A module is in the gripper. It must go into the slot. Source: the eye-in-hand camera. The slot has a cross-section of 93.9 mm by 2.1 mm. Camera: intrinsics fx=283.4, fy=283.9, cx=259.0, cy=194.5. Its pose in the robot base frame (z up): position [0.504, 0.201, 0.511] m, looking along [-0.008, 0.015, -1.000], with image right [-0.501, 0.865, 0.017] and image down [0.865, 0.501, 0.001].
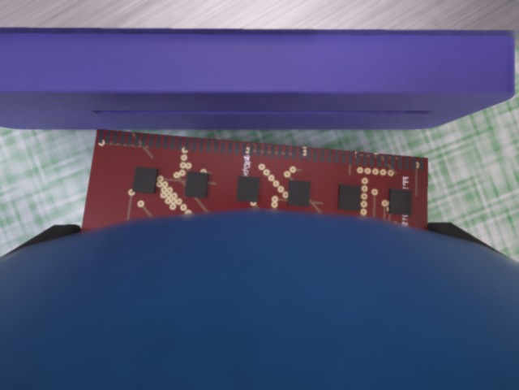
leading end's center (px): (263, 144)
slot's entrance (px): (263, 112)
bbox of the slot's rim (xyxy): [101, 111, 422, 113]
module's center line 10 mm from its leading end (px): (260, 178)
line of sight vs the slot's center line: 73.8°
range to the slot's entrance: 8.4 cm
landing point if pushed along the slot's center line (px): (263, 112)
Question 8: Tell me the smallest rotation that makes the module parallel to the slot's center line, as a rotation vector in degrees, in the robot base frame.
[-4, 6, 5]
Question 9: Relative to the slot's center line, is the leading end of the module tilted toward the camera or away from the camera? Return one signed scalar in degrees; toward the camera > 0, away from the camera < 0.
-7.2
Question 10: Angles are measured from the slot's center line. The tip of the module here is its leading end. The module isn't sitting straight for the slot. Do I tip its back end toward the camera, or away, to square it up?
Away
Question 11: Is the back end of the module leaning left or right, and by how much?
Left, 4.9°
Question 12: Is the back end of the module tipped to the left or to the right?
left
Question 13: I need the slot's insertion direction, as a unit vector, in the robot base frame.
[-0.86, -0.50, 0.00]
